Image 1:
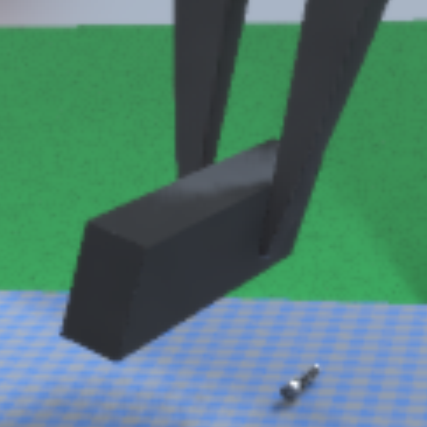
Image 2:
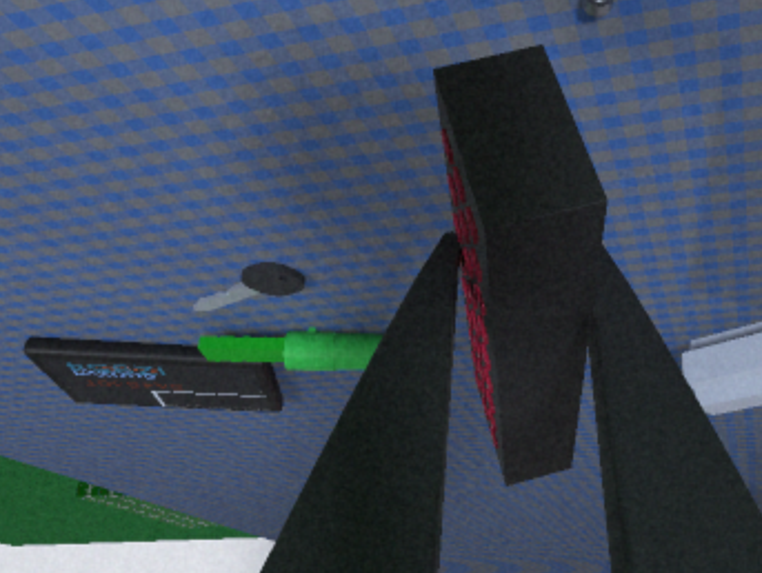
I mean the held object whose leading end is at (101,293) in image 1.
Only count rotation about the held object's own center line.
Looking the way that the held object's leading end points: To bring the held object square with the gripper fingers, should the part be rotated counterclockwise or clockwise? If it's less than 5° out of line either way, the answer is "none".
clockwise
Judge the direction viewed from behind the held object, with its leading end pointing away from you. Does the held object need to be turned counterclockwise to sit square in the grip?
no
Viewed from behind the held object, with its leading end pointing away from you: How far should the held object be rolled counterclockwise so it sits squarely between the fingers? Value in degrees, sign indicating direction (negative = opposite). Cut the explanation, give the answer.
-16
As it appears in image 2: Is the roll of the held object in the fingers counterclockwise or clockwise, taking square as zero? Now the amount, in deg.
counterclockwise, 16°
